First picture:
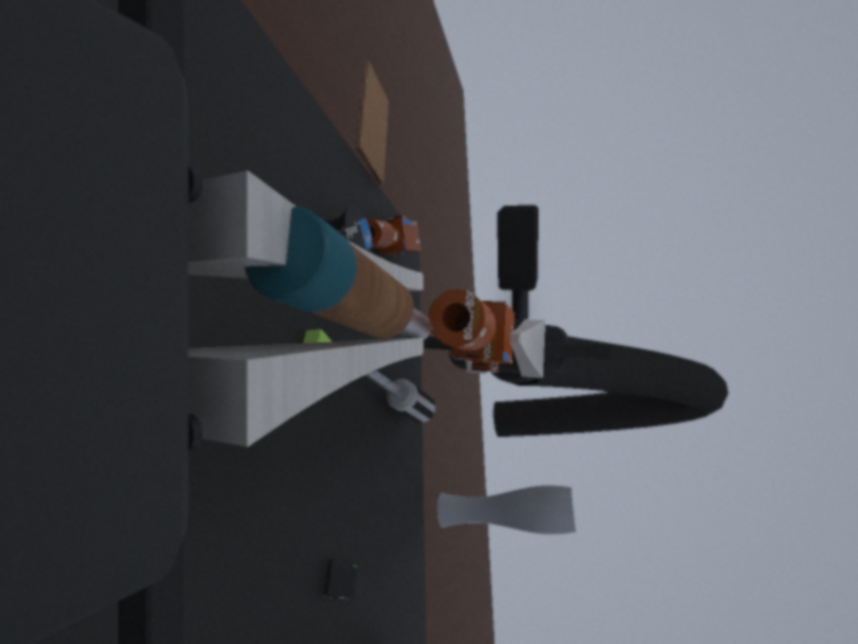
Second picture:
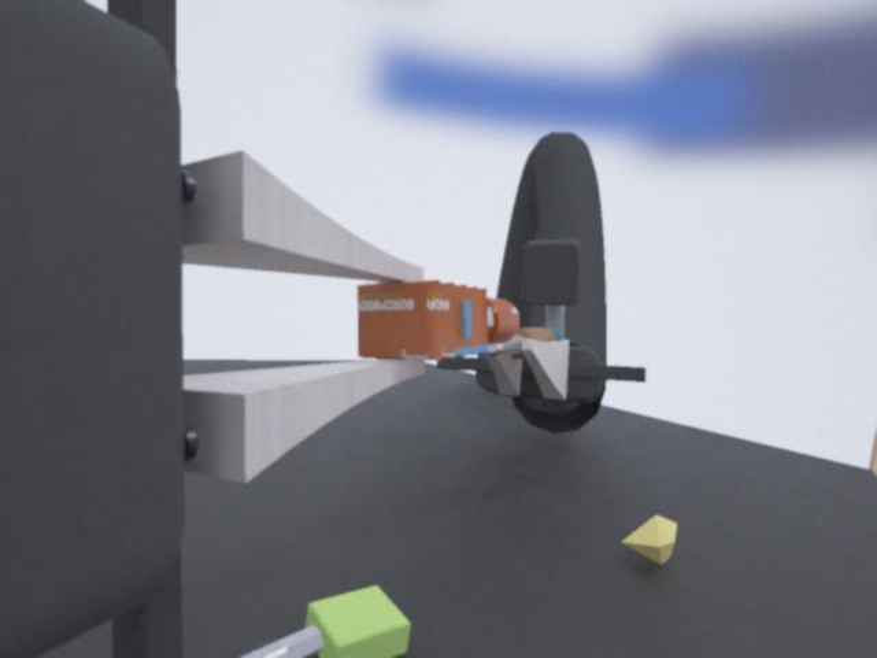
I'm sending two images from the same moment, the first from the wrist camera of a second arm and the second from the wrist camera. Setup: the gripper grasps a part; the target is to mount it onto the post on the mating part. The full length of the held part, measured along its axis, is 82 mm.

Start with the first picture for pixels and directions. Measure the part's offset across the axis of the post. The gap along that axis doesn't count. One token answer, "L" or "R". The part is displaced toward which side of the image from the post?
R
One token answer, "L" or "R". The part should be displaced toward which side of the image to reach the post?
L
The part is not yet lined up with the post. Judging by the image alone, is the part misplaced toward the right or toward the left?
Toward the right
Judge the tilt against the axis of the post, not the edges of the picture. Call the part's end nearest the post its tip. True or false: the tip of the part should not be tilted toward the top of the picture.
False
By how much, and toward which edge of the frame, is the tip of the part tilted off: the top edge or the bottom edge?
4° toward the bottom edge
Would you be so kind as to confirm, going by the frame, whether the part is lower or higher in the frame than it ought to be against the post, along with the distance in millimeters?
Higher, 4 mm
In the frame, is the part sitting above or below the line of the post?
Above
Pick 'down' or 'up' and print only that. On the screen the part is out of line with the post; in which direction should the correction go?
down
